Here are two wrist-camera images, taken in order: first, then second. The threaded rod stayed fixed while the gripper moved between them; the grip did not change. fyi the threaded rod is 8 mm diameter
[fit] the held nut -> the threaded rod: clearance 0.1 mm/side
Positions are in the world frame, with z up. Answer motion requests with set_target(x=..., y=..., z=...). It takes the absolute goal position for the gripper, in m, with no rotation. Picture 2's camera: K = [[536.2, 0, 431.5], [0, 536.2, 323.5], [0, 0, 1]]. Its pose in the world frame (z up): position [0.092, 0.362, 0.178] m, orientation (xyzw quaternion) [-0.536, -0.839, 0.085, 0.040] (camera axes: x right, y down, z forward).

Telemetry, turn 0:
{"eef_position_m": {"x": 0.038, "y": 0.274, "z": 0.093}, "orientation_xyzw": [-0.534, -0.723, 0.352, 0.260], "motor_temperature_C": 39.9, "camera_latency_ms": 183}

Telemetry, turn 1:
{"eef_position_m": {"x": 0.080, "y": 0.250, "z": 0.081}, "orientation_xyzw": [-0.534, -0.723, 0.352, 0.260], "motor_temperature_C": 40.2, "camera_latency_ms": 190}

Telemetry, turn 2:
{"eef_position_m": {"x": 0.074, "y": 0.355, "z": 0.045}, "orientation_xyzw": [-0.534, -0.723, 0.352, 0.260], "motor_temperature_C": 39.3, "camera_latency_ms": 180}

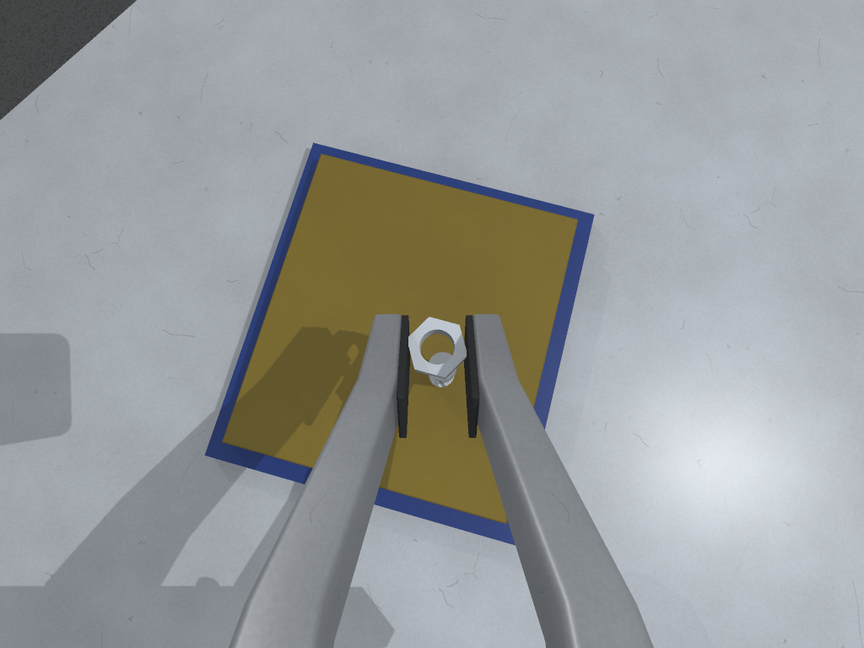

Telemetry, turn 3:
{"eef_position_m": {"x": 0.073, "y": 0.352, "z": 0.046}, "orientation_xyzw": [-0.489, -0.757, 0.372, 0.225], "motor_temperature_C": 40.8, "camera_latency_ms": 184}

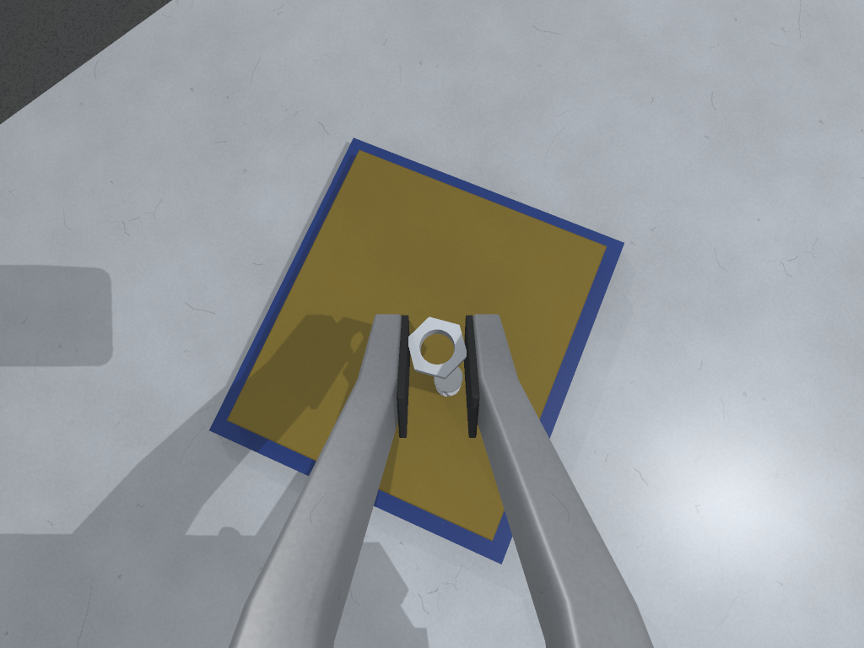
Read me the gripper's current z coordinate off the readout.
0.046 m
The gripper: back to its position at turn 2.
set_target(x=0.074, y=0.355, z=0.045)
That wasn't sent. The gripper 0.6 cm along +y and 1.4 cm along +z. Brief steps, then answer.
Now at {"x": 0.073, "y": 0.352, "z": 0.046}
Move by {"x": 0.000, "y": 0.006, "z": 0.014}
x: 0.073 + 0.000 = 0.073
y: 0.352 + 0.006 = 0.358
z: 0.046 + 0.014 = 0.060
Answer: set_target(x=0.073, y=0.358, z=0.060)
